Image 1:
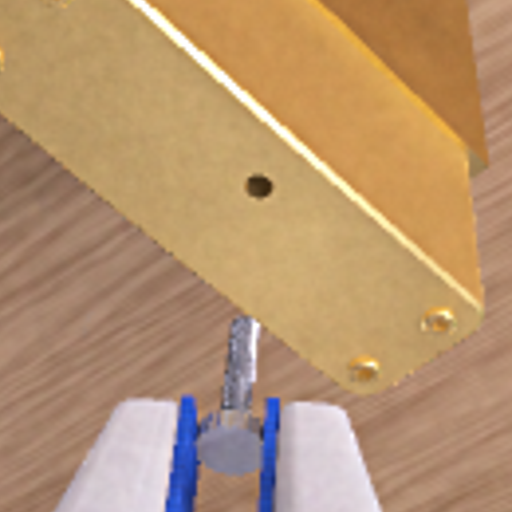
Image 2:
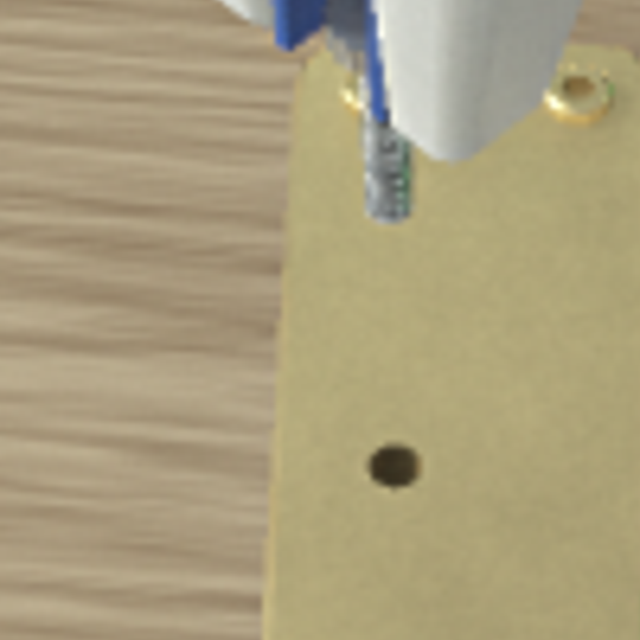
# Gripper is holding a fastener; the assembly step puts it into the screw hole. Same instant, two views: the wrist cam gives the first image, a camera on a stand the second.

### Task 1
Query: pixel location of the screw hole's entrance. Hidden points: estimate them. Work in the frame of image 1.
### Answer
[259, 186]

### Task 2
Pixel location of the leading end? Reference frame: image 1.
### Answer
[244, 325]

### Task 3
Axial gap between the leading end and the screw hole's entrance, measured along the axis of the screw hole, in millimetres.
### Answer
24.6 mm

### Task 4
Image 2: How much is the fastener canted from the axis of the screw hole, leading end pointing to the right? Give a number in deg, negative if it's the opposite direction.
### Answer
0.4

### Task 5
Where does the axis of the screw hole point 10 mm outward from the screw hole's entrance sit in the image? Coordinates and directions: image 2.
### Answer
[392, 366]

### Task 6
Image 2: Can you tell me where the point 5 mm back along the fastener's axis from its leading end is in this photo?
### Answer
[387, 154]

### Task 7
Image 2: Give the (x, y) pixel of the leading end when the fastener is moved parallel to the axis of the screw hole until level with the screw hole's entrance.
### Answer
[394, 459]

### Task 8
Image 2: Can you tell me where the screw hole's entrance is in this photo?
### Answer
[395, 466]

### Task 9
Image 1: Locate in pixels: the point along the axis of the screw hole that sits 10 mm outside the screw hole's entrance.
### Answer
[252, 237]

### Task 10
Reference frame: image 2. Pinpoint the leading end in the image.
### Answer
[389, 207]

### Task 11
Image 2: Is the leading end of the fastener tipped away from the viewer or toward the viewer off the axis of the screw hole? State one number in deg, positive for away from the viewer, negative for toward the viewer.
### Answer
-0.2

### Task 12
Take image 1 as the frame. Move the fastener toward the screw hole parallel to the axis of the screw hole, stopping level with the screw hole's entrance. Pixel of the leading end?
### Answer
[262, 189]

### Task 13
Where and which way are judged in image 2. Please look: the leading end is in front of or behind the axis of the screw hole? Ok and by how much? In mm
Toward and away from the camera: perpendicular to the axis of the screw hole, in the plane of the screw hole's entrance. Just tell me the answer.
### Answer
Behind, 0.6 mm
